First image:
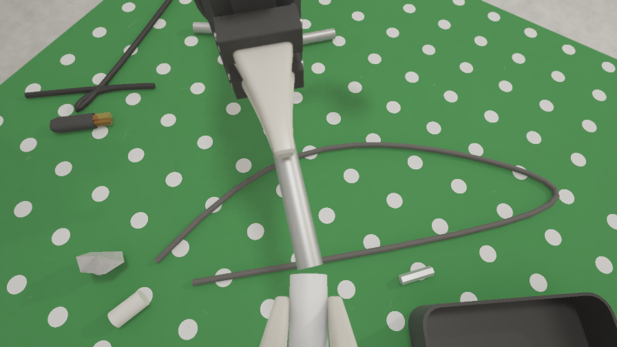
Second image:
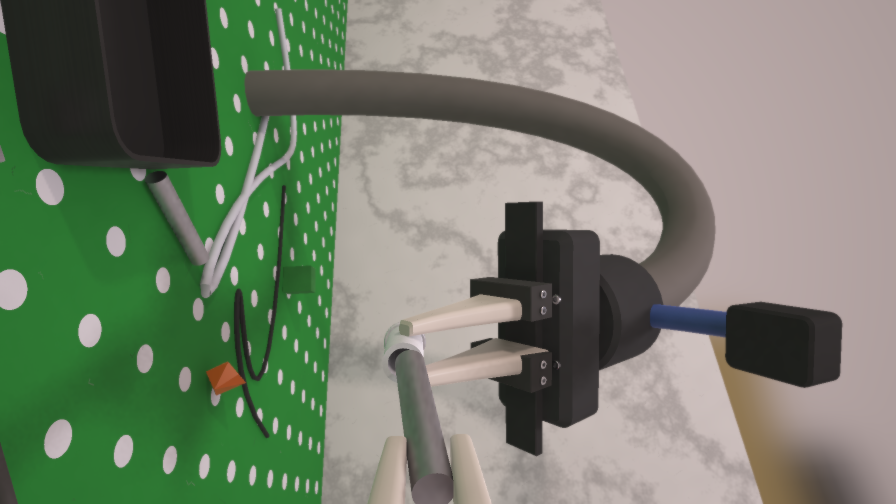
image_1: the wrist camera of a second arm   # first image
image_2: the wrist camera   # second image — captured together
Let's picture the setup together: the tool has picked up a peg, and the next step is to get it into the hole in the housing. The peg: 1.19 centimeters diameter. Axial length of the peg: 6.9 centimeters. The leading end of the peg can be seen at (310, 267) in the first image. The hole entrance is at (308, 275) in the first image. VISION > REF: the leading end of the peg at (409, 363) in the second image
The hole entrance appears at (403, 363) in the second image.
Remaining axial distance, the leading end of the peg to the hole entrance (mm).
3.3 mm

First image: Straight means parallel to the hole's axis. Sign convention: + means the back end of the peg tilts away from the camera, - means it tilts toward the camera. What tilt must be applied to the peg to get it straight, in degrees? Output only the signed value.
+6

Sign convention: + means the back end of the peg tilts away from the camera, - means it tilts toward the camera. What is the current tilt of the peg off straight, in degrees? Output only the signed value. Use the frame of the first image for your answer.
-6

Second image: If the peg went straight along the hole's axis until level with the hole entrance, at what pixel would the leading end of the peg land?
(409, 361)

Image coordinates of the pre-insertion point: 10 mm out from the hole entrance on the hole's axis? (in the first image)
(308, 253)

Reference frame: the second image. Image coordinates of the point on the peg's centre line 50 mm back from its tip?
(425, 444)

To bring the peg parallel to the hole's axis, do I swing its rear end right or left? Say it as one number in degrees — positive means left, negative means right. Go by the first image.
-13

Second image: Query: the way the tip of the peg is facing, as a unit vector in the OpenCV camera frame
[-0.17, -0.28, 0.94]

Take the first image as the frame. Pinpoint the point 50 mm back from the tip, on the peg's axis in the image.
(287, 164)

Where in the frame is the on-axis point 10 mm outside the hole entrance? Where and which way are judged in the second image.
(402, 370)

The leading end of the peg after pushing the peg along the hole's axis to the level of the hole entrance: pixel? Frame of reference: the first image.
(310, 274)

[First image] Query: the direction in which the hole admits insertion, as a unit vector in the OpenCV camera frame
[0.00, 0.93, -0.36]

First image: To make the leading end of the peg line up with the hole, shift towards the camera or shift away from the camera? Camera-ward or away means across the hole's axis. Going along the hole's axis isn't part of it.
Away

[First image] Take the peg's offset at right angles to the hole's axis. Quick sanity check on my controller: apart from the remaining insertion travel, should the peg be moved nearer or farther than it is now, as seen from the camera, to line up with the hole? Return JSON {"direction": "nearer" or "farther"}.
{"direction": "farther"}
